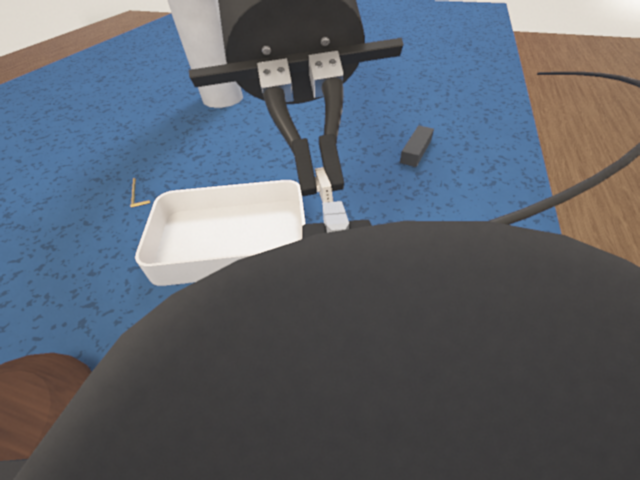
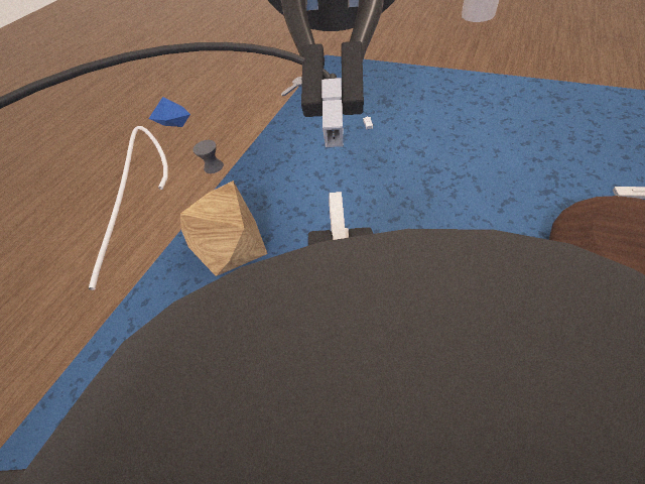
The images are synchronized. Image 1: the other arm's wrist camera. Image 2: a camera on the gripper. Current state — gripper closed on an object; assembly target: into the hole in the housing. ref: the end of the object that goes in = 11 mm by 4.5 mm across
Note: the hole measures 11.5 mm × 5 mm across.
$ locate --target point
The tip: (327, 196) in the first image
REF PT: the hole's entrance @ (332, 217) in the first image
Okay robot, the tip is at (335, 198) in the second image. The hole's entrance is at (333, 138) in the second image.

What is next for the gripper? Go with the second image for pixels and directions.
Swing the object's rear end 3° left and 3° away from the camera, pivoting on its tip. Roll it 4° counterclockwise, as seen from its rear end. Then guide it straight in.

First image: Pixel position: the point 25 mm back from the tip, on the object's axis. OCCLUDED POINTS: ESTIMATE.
(321, 180)

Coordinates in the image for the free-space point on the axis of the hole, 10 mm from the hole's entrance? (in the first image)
(330, 209)

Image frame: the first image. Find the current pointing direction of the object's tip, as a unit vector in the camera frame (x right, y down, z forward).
[0.12, 0.47, -0.87]

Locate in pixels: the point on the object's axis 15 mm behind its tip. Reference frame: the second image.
(338, 235)

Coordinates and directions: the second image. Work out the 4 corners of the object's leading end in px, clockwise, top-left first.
(329, 192), (341, 191), (340, 203), (329, 204)

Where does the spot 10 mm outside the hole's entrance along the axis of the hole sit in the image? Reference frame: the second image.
(334, 160)

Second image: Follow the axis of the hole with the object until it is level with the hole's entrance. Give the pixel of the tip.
(333, 137)

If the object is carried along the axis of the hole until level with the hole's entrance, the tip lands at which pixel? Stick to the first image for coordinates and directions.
(332, 217)
